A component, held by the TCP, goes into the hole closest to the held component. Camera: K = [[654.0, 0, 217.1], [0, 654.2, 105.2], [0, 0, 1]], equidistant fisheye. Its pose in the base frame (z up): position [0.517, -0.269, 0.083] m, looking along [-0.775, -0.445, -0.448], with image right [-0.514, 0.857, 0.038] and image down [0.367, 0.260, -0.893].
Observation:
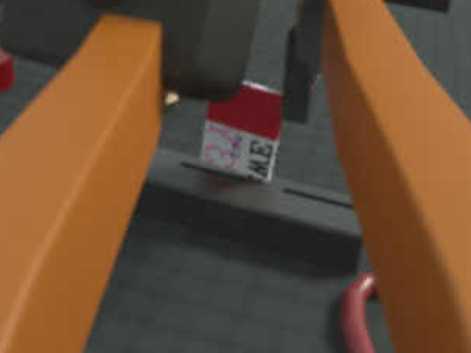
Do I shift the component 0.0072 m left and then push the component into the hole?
No. Swing the component's tail end 5 deg left, pivoting on its leading end. Then make that move, and guide it straight in.

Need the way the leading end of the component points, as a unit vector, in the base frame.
[0.02, -0.10, -1.00]

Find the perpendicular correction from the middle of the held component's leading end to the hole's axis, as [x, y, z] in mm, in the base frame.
[3.3, -6.4, 0.0]

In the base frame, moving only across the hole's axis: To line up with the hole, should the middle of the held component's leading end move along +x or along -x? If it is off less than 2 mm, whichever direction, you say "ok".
+x

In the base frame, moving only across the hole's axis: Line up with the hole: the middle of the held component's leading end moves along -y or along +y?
-y

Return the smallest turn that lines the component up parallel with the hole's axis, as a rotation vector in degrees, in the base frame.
[5, 1, 0]
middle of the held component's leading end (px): (234, 170)
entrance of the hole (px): (212, 171)
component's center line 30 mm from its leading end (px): (248, 89)
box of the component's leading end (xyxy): [200, 157, 269, 182]
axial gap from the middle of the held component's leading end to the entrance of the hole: 0.0013 m
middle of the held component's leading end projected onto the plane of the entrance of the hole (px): (234, 173)
